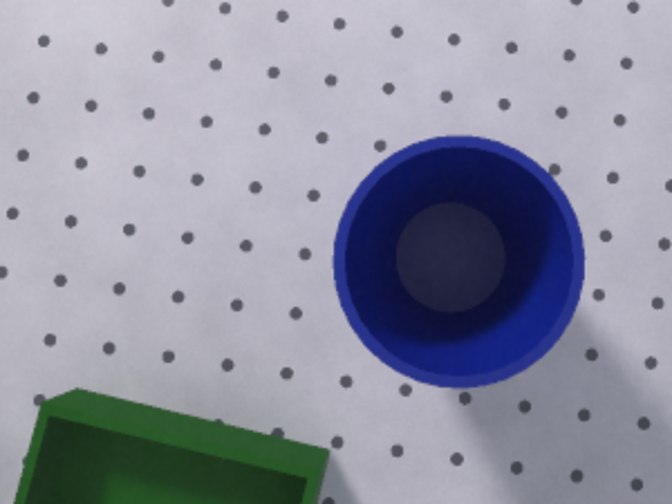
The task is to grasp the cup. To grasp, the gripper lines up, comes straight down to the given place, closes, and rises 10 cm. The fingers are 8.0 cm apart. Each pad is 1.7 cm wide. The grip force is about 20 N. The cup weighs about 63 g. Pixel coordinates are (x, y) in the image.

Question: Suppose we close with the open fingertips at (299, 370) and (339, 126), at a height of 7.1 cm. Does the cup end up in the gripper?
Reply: No
